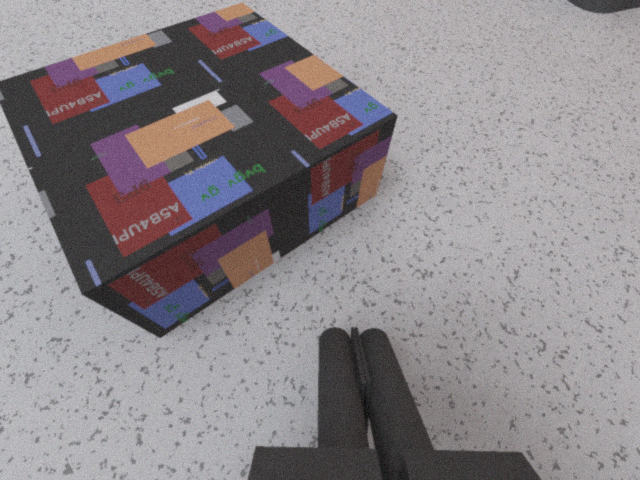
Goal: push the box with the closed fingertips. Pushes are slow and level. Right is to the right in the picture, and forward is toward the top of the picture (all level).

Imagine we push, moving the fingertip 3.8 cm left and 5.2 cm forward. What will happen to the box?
It slides along with almost no turn.

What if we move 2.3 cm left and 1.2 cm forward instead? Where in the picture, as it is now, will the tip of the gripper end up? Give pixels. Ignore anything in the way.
[290, 315]
